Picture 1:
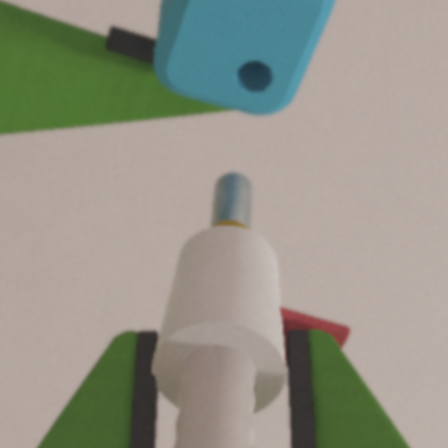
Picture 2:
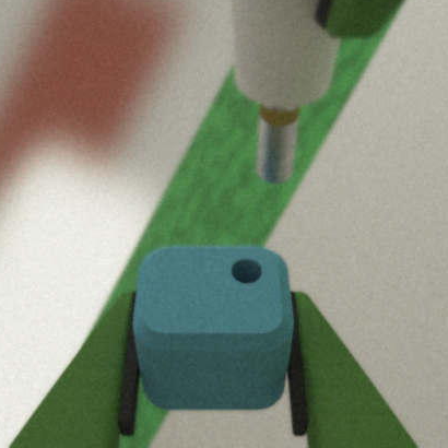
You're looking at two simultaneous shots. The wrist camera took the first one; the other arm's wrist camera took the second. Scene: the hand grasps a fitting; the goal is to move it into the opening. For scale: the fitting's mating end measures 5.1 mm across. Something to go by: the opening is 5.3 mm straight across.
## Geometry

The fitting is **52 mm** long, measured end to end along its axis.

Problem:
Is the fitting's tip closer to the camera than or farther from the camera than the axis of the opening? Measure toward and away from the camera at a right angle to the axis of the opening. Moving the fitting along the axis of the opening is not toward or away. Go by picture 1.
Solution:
Farther

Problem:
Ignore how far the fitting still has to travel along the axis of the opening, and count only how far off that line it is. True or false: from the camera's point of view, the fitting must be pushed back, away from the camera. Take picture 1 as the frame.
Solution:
False

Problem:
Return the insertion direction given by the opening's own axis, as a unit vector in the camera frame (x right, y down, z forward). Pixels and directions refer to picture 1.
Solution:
[-0.01, -0.58, 0.81]

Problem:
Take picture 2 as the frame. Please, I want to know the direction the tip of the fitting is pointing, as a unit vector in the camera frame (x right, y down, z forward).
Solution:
[0.00, 0.69, 0.72]

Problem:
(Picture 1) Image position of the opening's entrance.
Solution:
(254, 77)

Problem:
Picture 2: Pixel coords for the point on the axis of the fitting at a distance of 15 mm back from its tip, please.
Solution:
(281, 86)

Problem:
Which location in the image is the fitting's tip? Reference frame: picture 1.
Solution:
(233, 187)

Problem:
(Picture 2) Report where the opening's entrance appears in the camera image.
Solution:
(246, 270)

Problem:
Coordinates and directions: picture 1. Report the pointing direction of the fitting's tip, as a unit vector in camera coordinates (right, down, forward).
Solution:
[0.05, -0.57, 0.82]

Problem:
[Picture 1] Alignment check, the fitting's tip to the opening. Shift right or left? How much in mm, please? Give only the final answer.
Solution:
3.2 mm right

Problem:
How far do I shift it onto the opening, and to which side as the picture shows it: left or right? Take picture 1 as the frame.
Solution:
3.2 mm to the right

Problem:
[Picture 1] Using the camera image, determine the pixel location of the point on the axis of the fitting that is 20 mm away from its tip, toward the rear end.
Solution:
(225, 285)

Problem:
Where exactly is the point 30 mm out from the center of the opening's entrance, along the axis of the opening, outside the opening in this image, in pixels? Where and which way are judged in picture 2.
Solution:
(253, 133)

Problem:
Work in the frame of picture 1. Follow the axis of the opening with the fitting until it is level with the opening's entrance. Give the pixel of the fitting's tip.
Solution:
(233, 90)

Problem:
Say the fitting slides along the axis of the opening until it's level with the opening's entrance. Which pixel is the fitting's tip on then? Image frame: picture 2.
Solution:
(265, 281)

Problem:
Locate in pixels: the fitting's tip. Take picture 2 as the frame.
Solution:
(274, 171)

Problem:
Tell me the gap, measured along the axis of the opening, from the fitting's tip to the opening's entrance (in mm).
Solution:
24.9

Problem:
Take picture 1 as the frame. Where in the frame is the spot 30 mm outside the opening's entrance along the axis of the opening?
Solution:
(259, 196)

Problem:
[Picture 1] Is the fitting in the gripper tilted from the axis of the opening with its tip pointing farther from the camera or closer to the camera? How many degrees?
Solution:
1° farther
